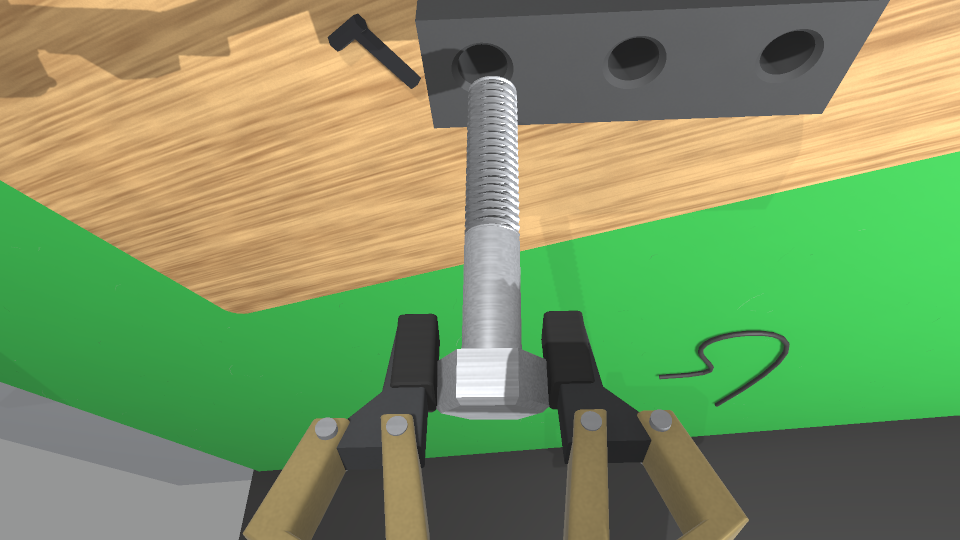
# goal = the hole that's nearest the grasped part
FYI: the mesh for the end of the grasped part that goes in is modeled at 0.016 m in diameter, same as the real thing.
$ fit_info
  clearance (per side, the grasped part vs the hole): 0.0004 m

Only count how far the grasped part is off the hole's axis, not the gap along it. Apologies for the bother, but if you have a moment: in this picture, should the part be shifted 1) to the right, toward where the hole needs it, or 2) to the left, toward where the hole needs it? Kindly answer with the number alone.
2
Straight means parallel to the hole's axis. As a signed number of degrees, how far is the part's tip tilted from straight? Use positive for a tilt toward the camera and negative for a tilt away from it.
+9°
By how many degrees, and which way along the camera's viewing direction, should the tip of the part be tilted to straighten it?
9° away from the camera
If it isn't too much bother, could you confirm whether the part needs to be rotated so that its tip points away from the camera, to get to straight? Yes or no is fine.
Yes
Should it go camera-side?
No.
